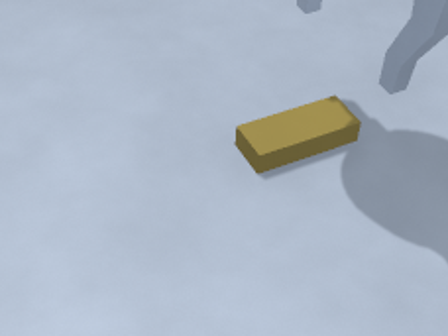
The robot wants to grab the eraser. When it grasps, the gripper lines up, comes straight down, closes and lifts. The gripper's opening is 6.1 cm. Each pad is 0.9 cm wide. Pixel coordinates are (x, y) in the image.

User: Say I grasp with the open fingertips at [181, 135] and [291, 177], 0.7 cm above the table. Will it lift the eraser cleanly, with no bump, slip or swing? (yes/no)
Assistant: no
